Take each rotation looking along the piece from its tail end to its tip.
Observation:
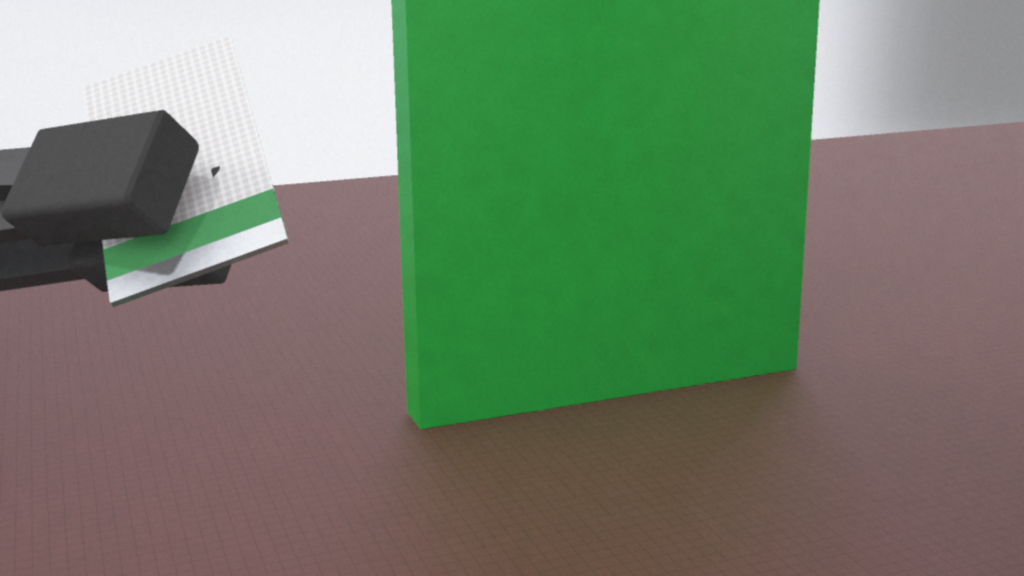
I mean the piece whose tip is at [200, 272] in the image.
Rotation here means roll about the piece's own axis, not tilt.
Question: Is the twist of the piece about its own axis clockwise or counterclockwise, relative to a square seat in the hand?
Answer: Counterclockwise
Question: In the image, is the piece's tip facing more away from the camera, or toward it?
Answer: Toward
